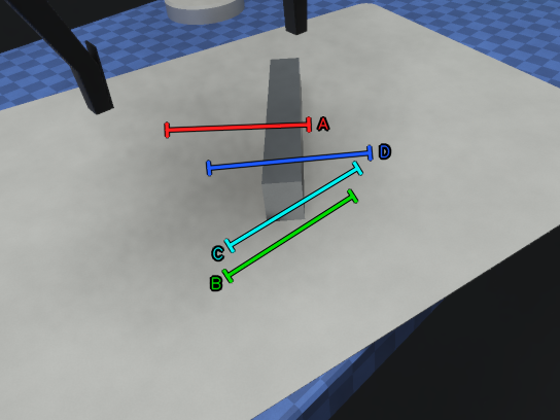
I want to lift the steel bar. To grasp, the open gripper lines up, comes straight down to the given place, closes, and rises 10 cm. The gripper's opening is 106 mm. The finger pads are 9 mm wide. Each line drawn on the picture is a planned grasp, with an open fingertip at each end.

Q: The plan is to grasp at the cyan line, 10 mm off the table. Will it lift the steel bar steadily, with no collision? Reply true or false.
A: false
